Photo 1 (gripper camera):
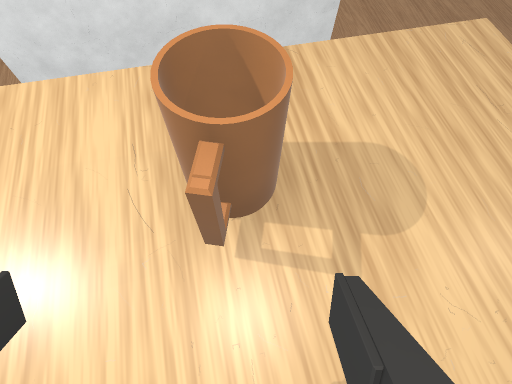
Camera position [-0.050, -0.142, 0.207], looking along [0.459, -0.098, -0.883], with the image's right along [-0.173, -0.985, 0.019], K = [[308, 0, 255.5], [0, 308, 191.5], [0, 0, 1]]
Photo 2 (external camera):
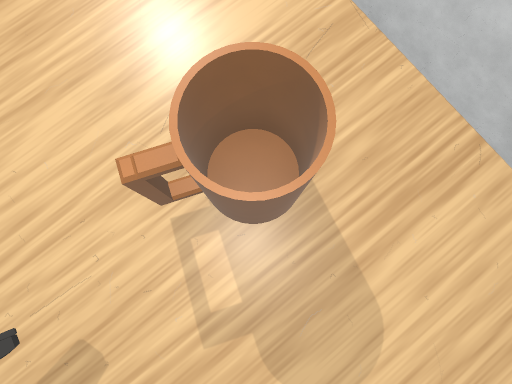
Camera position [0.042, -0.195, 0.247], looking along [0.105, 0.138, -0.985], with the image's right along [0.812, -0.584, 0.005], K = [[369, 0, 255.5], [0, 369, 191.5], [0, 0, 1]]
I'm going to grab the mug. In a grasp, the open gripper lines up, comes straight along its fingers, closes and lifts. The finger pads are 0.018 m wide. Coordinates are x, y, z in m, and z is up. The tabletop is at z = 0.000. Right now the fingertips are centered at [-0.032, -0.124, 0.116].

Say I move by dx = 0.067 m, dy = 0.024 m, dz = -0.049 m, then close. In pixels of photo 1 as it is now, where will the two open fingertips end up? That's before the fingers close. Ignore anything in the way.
[56, 187] and [228, 189]

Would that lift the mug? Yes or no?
Yes

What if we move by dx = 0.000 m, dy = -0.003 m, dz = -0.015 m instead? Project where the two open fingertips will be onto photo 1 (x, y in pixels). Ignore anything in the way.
[58, 302] and [328, 303]

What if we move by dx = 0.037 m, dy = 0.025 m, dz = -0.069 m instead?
[67, 255] and [235, 256]

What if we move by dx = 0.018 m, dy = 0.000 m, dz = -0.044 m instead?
[93, 270] and [295, 271]

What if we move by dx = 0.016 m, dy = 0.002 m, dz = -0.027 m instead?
[68, 265] and [298, 267]

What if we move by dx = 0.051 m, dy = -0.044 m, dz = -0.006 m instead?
[172, 144] and [397, 147]

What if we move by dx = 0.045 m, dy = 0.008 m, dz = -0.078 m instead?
[107, 241] and [262, 242]
